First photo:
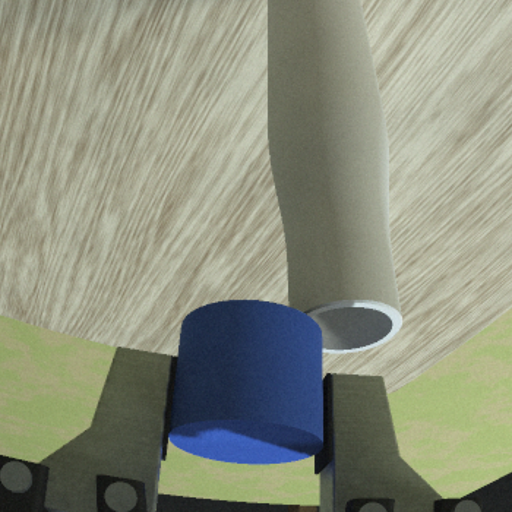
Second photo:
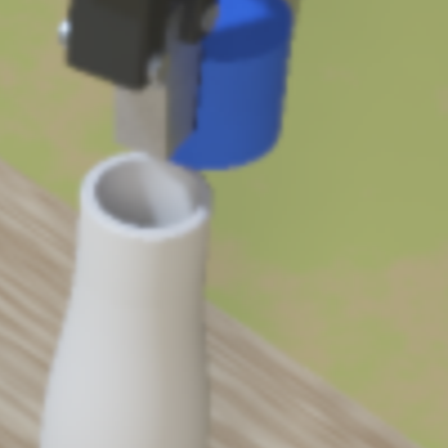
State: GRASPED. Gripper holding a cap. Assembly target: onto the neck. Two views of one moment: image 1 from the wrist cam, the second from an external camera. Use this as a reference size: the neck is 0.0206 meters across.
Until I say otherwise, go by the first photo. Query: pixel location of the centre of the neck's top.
[346, 329]
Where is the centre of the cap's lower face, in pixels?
[251, 333]
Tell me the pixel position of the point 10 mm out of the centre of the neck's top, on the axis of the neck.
[351, 379]
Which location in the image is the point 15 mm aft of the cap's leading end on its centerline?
[247, 412]
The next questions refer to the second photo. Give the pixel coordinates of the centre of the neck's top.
[147, 193]
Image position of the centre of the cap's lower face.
[203, 124]
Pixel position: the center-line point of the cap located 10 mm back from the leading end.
[209, 72]
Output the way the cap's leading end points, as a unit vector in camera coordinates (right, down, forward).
[-0.05, 0.73, 0.69]
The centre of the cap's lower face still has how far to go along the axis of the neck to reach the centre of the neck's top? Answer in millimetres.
2.0 mm
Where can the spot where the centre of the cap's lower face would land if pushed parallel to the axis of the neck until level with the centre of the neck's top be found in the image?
[202, 134]
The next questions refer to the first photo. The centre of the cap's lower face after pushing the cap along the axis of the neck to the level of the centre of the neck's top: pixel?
[251, 323]
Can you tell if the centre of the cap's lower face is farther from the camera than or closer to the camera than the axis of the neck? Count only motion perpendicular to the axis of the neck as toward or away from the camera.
Closer
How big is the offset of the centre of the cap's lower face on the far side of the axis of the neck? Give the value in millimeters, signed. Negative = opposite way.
-4.2
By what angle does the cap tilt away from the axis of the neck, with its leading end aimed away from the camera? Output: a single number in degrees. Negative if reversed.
-1
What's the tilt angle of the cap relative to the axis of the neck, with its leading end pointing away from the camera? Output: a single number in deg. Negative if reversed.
-1
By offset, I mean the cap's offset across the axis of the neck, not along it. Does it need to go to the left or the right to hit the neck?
right
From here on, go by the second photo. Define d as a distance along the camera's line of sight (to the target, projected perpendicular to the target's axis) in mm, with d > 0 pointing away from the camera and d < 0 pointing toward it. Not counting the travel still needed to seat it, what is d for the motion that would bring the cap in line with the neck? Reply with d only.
-15.6
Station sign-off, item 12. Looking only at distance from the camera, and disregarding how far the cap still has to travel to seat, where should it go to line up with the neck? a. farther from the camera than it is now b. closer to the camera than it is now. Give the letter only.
b
